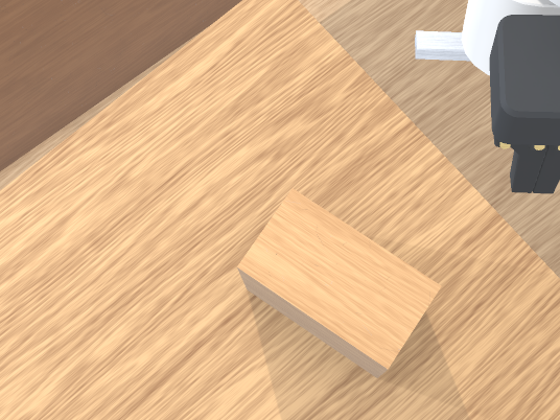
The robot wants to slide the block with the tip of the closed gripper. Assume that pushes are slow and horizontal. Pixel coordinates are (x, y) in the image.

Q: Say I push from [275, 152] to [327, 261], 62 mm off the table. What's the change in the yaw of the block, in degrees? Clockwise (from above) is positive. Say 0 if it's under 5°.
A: 0

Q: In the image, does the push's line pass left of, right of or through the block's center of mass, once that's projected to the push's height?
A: Through it

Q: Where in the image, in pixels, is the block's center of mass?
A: [336, 288]

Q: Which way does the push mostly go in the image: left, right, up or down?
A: down
